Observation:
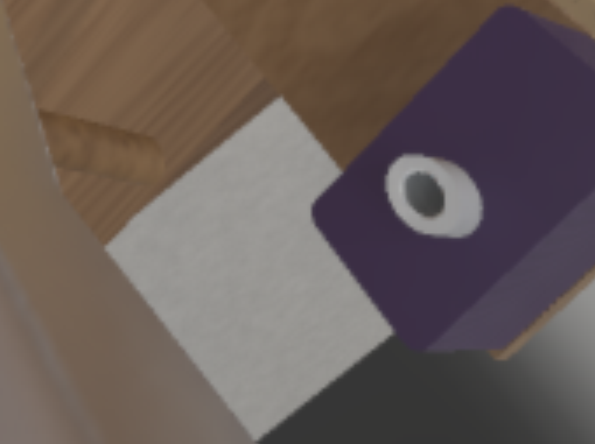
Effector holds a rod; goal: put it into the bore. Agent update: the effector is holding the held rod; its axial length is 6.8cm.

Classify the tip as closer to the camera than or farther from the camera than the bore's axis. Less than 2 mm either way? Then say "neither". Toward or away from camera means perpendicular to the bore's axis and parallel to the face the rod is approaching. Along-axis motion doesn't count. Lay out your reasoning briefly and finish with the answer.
Tip at (146, 160), bore at (422, 194)
Gap along the axis ≈ 88.3 mm
Pushed straight in, it lands at (436, 201)
Its miss has a component of 14.0 px closer to the camera
Scale that way ≈ 5.56 px/mm
Offset = 14.0 / 5.56 = 2.5 mm
Answer: Closer
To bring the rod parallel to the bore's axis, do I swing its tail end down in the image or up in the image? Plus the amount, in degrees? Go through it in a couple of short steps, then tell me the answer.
Tip at (146, 160)
10 mm back along its center line: (96, 149)
If it were straight, that would be at (100, 154)
The difference has a component of 4.4 px up in the image
At about 8.18 px/mm, that's 4.4 / 8.18 = 0.5 mm
Its tail end leans asin(0.5 / 10) = 3° that way, so its tip points down in the image
Answer: Down, 3°
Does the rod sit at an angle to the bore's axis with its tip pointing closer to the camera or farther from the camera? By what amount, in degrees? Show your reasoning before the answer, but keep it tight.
If it were straight, the rod would be seen about 37° from end-on
It's seen about 42° from end-on
Its tail end leans 42 - 37 = 5° farther from the camera, so its tip points closer to the camera
Answer: Closer, 5°
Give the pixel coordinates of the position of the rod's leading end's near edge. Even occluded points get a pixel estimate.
(164, 163)
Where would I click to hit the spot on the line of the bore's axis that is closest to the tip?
(131, 151)
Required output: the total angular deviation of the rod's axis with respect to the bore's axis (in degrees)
5°
